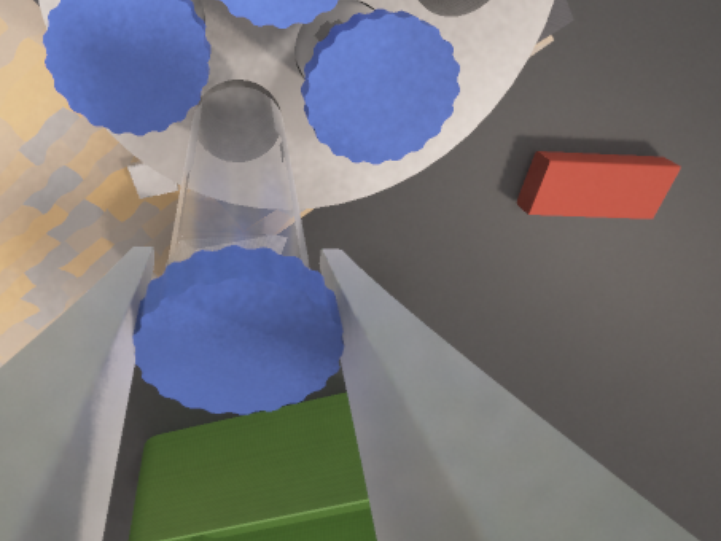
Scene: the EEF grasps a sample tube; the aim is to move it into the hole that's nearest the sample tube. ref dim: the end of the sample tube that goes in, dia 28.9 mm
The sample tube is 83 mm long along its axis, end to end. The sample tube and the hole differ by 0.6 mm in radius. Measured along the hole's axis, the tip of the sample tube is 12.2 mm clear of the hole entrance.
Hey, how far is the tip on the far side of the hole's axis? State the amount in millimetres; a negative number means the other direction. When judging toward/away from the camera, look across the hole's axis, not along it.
-2.9
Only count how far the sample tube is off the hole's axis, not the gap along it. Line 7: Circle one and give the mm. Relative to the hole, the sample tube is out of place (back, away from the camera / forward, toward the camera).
Forward, toward the camera, 2.9 mm
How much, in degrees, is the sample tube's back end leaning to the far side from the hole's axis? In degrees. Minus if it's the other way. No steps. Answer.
5
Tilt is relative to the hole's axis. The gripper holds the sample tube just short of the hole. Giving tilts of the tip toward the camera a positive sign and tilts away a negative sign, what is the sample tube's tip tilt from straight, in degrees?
+5°
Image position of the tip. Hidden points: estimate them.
(238, 128)
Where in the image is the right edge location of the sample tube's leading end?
(279, 127)
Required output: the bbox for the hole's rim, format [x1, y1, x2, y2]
[193, 79, 281, 162]
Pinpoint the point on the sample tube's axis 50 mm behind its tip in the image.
(238, 229)
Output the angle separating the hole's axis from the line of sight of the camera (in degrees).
21°
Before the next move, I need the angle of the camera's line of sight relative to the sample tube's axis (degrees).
27°
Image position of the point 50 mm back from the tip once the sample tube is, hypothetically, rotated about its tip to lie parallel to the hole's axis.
(241, 213)
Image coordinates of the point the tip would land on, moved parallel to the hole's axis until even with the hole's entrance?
(237, 114)
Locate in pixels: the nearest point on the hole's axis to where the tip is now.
(238, 136)
